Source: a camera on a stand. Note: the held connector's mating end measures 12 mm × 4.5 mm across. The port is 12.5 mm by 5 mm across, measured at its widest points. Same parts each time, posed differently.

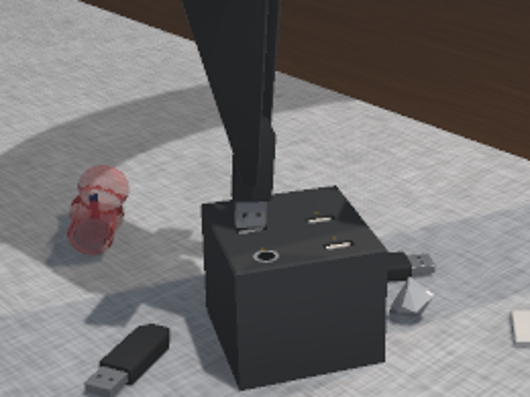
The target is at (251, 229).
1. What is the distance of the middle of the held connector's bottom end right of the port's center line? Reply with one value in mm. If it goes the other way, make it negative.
-0.5
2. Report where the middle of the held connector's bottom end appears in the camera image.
(249, 225)
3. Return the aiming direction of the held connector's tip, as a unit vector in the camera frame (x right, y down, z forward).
[-0.09, 0.93, 0.35]

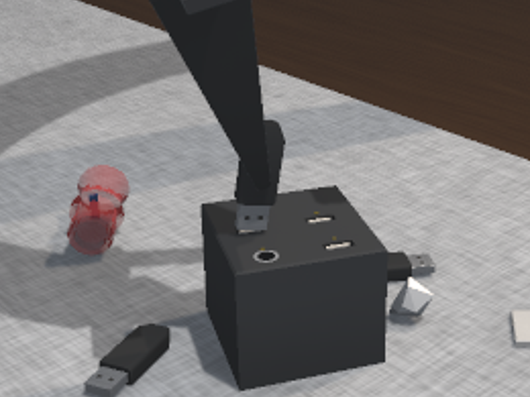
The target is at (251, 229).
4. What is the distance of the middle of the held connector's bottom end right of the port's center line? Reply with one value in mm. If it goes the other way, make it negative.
-0.1
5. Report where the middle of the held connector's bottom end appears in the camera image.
(250, 227)
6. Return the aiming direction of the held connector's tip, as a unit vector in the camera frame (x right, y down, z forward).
[-0.17, 0.91, 0.38]

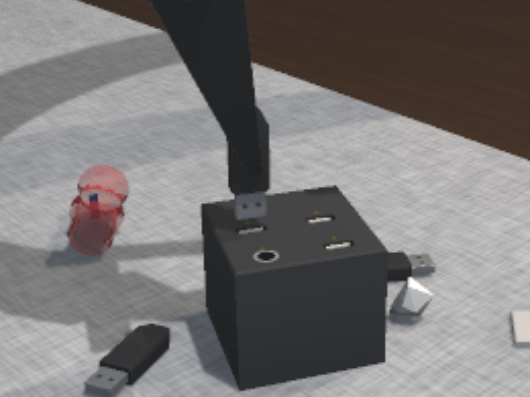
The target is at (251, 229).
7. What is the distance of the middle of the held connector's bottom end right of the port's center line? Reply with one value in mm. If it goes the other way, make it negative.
0.0
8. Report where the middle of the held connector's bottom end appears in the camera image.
(250, 216)
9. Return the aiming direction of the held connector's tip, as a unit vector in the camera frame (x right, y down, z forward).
[-0.01, 0.91, 0.41]

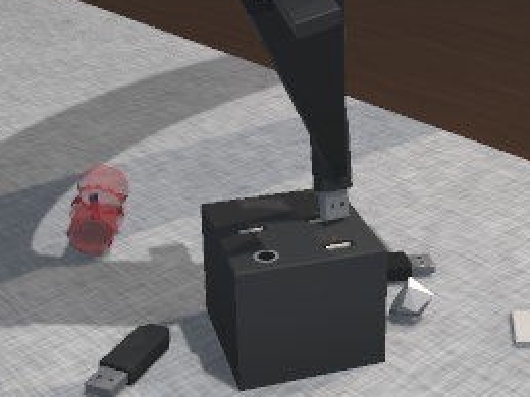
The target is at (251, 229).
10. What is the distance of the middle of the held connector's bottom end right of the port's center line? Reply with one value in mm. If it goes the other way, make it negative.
34.1
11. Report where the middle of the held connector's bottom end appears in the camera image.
(335, 218)
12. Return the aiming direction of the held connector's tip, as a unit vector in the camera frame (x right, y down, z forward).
[0.06, 0.99, 0.15]

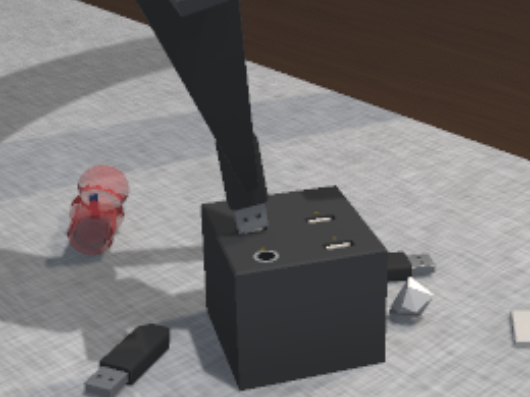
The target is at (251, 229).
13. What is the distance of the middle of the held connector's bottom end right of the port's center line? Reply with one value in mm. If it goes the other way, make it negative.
0.8
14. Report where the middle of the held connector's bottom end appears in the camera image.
(252, 227)
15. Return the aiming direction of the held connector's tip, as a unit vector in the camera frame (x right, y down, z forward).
[0.11, 0.87, 0.49]

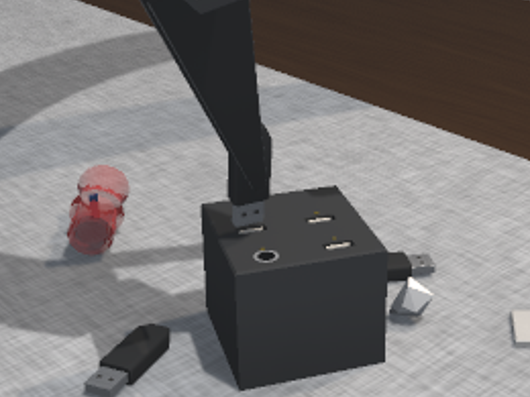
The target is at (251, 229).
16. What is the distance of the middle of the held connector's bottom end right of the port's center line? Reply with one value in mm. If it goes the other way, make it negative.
-1.3
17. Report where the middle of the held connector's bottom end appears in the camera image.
(247, 221)
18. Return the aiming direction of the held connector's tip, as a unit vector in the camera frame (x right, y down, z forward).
[-0.09, 0.82, 0.57]

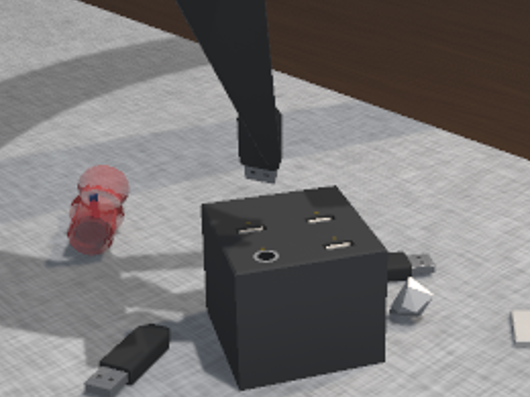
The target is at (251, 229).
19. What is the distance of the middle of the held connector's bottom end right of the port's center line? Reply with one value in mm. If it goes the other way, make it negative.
4.7
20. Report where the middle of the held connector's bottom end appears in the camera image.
(261, 177)
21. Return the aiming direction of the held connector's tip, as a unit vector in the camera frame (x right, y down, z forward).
[-0.07, 0.56, 0.83]

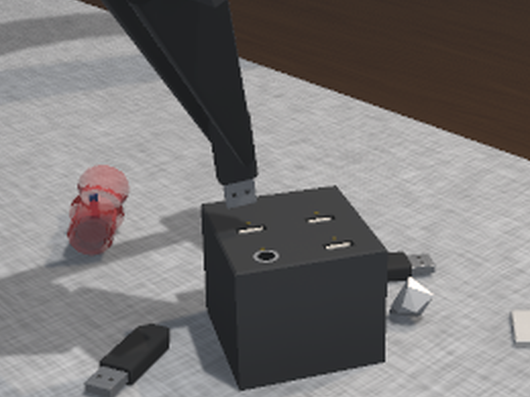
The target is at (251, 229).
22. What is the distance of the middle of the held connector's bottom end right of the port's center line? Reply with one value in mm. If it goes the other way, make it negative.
-3.5
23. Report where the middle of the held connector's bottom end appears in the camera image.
(241, 203)
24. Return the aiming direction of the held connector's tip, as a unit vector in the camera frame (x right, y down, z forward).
[0.07, 0.86, 0.50]
